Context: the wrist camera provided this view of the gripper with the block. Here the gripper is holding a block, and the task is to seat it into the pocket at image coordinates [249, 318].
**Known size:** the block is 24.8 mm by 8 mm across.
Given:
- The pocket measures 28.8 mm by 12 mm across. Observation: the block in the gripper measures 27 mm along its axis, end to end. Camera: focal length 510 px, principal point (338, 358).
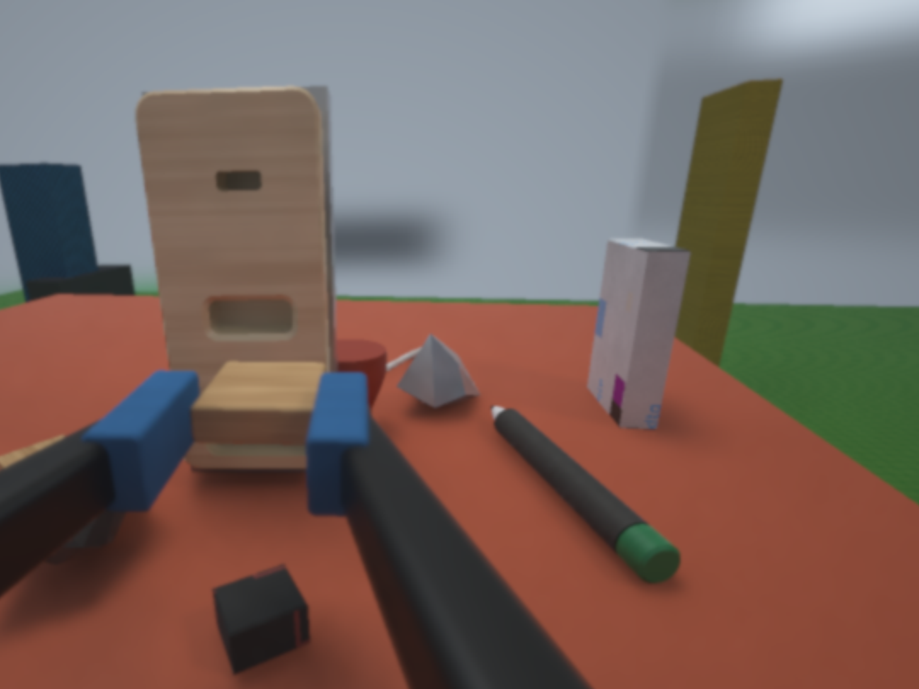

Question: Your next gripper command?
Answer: Shift the block 17.0 mm to the left and 1.9 mm toward the top of the picture. Then slide it straight in.
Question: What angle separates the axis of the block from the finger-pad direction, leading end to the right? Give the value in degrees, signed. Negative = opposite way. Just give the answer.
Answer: 0
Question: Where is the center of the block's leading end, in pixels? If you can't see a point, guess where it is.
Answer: (275, 377)
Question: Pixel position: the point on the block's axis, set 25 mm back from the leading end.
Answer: (255, 421)
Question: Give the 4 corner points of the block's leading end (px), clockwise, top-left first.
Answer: (226, 363), (324, 364), (324, 391), (228, 389)
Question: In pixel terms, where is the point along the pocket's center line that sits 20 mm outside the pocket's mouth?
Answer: (236, 334)
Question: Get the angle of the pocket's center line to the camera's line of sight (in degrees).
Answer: 18°
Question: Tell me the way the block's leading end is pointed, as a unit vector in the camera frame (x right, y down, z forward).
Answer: [0.04, -0.32, 0.95]
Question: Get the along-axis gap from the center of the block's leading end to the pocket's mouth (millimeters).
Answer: 51.3 mm
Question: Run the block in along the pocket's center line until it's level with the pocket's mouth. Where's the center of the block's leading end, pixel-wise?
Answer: (299, 324)
